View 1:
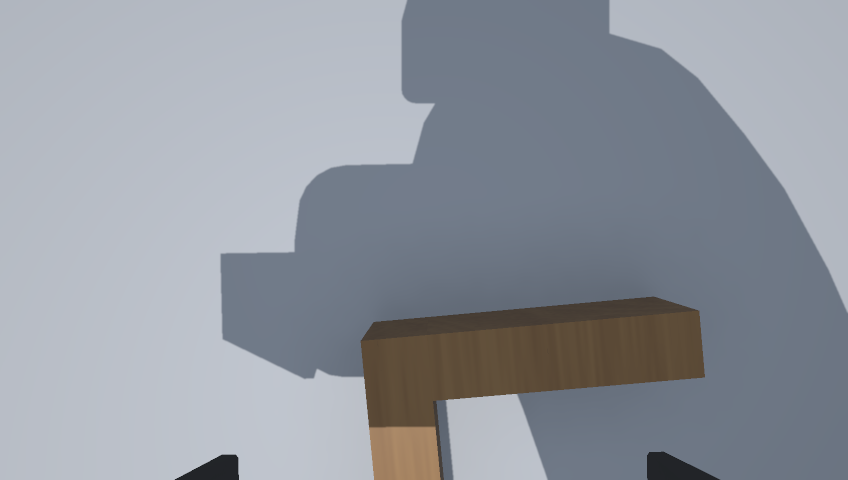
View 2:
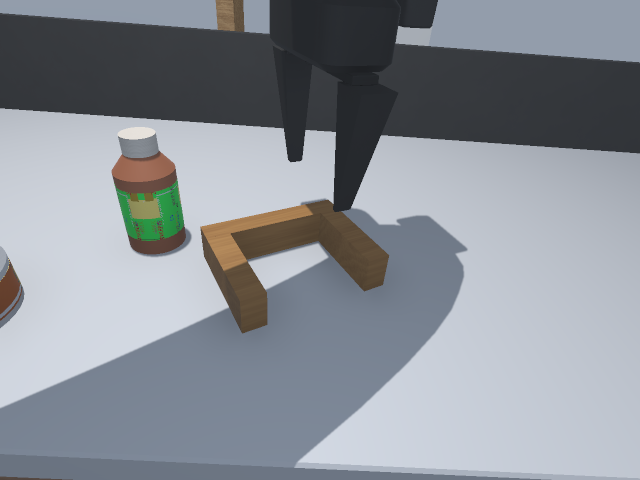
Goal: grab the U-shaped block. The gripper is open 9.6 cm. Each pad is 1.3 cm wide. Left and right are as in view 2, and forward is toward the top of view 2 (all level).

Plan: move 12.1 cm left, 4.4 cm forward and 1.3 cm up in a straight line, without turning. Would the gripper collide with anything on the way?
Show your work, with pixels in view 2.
Path of the gripper's tip: [315, 183] to [188, 141]
Height above the table: 6.5 cm to 7.8 cm
Nothing is in the way.
Answer: No.
